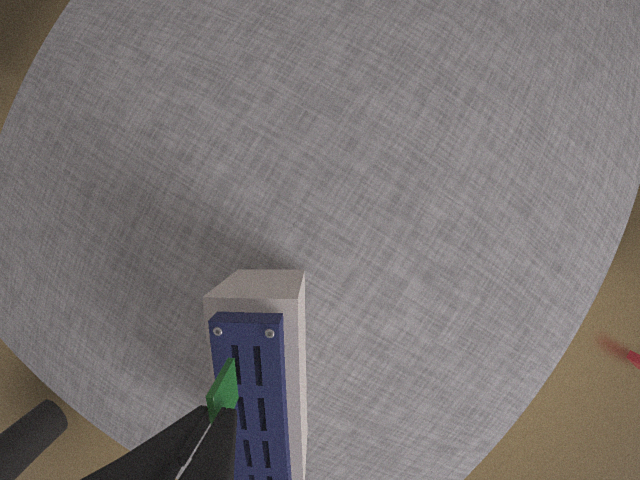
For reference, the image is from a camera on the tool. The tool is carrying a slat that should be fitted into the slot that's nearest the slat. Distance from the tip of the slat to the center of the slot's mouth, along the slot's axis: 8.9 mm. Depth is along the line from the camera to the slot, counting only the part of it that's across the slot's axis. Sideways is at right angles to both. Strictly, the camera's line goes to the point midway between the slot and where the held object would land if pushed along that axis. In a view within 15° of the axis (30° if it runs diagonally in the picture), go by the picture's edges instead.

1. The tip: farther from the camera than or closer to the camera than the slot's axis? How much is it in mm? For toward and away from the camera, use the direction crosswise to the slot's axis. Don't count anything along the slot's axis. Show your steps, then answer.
Tip at [233, 377], slot at [236, 365]
Gap along the axis ≈ 8.9 mm
Pushed straight in, it lands at [237, 370]
Its miss has a component of 4.2 px farther from the camera
Scale that way ≈ 1.46 px/mm
Offset = 4.2 / 1.46 = 2.9 mm
=> farther, 2.9 mm

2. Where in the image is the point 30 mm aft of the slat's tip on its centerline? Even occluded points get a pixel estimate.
[218, 408]

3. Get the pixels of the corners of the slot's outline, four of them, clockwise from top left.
[231, 344], [237, 345], [241, 384], [235, 384]

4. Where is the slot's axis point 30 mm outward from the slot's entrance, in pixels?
[222, 392]

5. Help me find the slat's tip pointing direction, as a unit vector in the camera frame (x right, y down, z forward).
[-0.01, -0.11, 0.99]

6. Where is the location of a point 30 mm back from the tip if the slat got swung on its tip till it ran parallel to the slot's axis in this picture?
[218, 408]

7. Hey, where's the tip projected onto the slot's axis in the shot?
[232, 372]

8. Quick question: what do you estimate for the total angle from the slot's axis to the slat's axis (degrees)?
0 degrees
